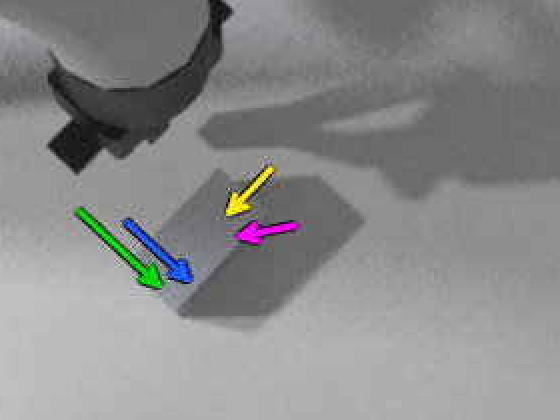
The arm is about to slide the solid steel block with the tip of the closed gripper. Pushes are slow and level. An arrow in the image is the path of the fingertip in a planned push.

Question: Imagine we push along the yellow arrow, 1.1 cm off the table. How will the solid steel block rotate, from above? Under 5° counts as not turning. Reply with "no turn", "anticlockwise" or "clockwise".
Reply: no turn
